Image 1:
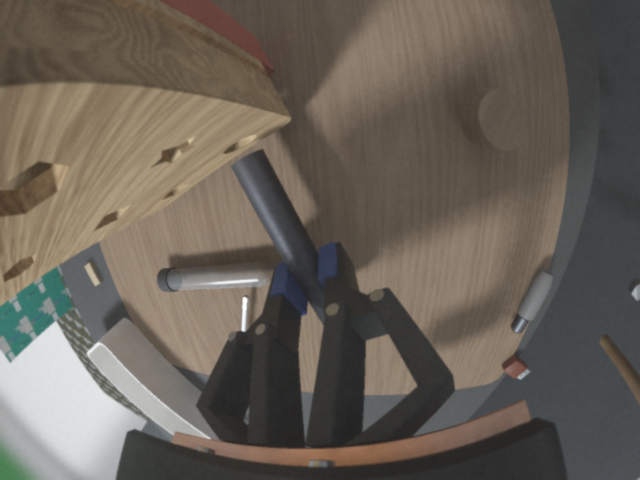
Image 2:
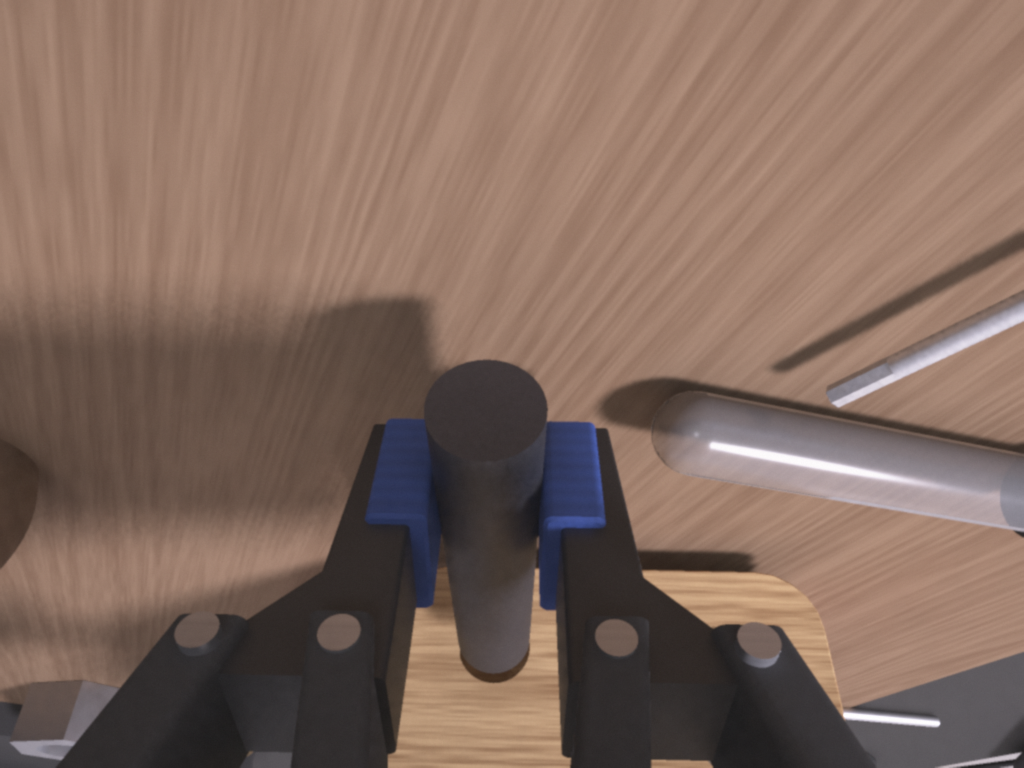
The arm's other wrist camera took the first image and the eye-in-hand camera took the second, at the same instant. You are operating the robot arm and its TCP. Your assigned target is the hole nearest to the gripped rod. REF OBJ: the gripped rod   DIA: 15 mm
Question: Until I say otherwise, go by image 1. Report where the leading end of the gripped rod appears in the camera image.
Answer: (247, 158)

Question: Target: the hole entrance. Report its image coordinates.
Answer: (240, 144)

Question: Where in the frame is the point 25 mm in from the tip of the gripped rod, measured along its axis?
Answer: (275, 210)

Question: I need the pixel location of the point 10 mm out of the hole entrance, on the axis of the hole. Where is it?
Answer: (250, 165)

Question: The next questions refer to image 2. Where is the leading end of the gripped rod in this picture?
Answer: (493, 636)

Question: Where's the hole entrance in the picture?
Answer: (494, 646)

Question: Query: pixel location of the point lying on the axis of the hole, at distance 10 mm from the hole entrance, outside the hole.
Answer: (493, 630)

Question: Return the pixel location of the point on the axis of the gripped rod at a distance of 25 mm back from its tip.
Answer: (492, 591)

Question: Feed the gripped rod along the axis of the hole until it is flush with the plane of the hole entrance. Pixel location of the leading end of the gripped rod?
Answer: (494, 646)

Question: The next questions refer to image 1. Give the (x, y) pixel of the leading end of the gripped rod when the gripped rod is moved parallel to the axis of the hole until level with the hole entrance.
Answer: (240, 144)
